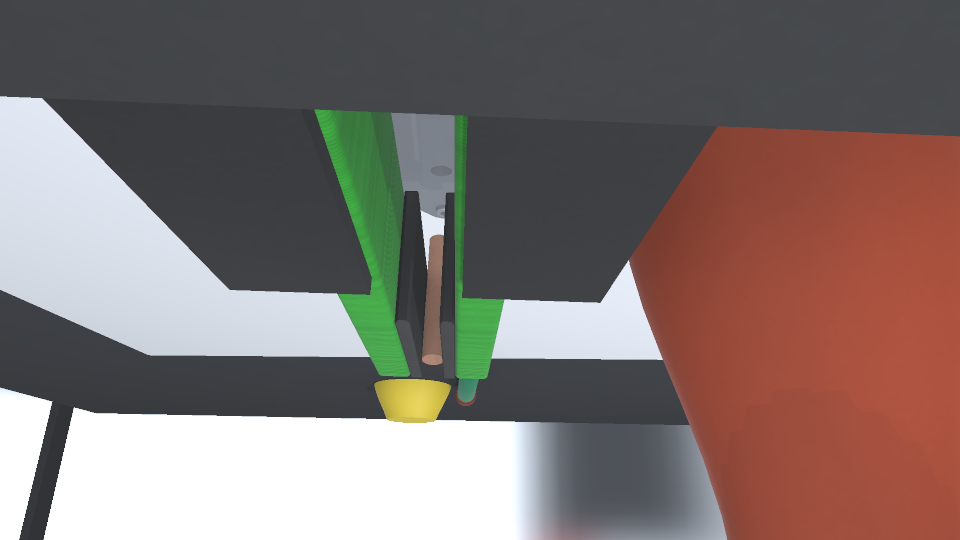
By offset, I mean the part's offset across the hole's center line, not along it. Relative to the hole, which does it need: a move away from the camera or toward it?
toward

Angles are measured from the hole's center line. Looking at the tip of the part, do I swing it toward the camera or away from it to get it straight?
Toward

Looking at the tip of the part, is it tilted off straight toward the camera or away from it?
Away

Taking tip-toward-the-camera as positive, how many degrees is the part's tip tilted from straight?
-16 degrees
